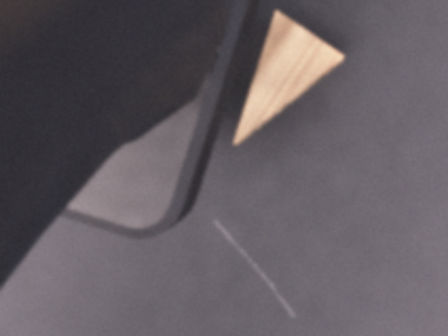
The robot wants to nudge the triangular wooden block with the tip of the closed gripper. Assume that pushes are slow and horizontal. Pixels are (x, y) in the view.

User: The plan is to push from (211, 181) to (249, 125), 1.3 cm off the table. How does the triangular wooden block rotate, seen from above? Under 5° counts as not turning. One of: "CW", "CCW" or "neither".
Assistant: neither
